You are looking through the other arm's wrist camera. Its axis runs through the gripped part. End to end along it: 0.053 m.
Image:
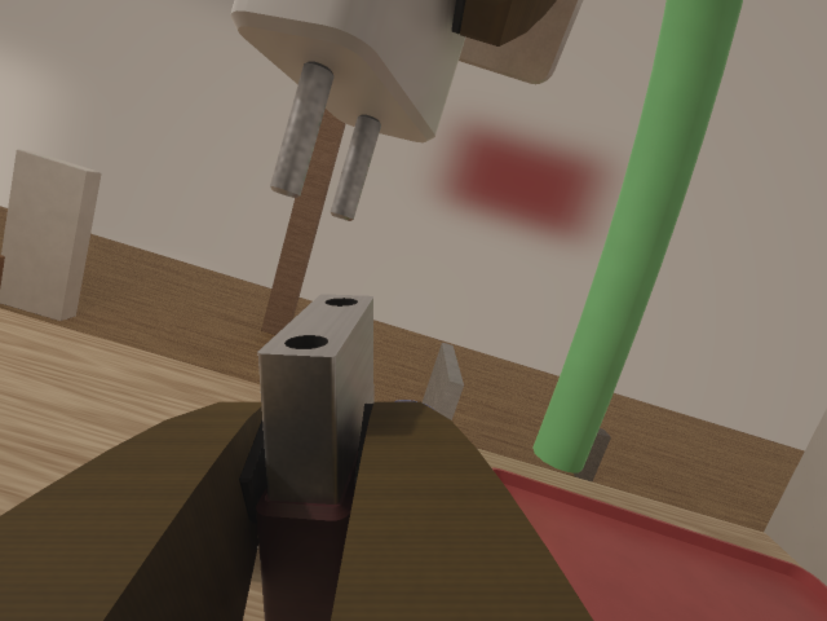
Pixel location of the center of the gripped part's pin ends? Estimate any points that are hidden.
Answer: (315, 207)

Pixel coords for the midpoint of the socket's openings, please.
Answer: (326, 319)

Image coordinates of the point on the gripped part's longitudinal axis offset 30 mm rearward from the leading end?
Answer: (369, 20)

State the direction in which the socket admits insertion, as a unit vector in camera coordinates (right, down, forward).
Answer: [-0.02, 0.96, 0.27]

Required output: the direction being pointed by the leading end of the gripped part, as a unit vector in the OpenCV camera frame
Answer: [-0.30, 0.95, 0.09]

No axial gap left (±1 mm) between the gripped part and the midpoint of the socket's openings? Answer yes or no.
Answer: no

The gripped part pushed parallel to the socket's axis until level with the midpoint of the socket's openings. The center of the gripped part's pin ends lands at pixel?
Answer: (318, 292)

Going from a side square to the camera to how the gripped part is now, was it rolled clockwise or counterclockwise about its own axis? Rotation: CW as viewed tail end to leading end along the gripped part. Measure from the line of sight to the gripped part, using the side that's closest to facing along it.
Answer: clockwise

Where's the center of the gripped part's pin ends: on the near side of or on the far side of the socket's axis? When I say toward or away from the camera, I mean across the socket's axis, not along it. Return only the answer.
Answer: far side

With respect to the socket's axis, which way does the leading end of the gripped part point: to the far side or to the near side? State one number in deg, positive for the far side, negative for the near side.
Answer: -7

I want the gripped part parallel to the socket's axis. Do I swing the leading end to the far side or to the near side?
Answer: far side

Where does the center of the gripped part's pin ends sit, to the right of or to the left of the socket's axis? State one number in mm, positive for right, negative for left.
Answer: -1

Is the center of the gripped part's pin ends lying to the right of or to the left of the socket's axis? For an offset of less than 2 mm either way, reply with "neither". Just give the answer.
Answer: neither

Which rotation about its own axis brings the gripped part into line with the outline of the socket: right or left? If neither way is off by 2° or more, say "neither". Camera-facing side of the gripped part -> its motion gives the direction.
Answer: right

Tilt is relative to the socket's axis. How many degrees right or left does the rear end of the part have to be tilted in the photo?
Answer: 18° left.
